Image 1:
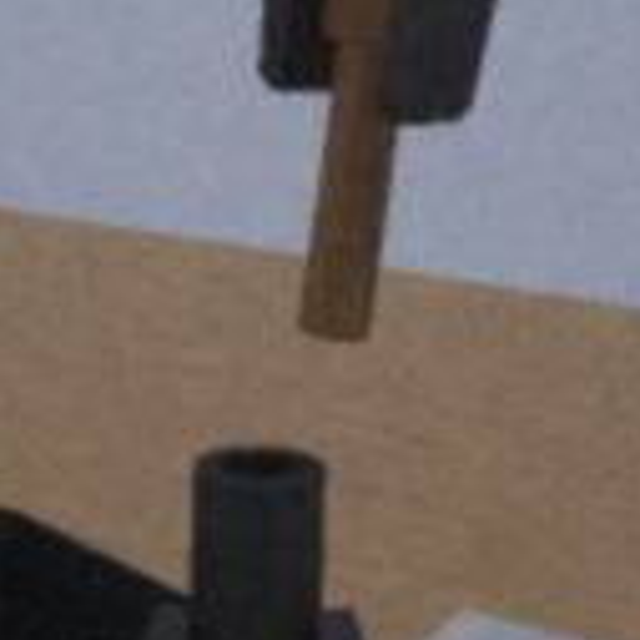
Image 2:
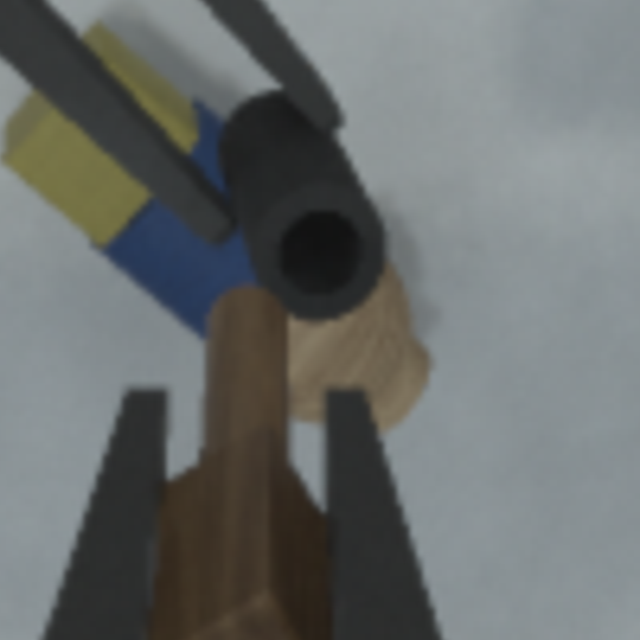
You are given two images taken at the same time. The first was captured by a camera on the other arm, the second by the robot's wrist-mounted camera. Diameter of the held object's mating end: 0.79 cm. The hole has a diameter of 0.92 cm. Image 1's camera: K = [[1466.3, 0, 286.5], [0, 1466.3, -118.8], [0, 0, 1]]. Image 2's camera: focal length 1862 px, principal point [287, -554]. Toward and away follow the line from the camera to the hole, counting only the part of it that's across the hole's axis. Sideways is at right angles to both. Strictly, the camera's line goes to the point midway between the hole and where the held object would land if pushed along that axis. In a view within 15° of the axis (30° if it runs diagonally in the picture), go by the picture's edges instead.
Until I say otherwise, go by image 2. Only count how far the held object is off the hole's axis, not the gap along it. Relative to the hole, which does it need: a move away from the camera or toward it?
away

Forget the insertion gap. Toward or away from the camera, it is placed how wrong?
Too much toward the camera
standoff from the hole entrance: 0.0164 m
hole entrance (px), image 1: [259, 464]
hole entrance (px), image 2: [320, 252]
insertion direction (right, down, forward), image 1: [-0.03, 1.00, -0.08]
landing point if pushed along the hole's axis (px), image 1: [329, 486]
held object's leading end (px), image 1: [333, 330]
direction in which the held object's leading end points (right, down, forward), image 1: [-0.14, 0.99, 0.00]
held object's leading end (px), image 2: [247, 325]
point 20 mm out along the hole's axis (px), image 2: [356, 336]

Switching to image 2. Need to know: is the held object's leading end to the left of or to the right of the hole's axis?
left

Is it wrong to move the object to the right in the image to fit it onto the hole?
No
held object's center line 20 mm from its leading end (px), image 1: [360, 146]
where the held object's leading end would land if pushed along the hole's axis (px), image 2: [226, 257]

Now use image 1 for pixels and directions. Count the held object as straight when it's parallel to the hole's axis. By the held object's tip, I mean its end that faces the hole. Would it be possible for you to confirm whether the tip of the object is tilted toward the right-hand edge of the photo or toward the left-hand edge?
It is tilted toward the left-hand edge.

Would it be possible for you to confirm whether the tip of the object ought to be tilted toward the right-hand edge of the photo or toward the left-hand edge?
It ought to be tilted toward the right-hand edge.
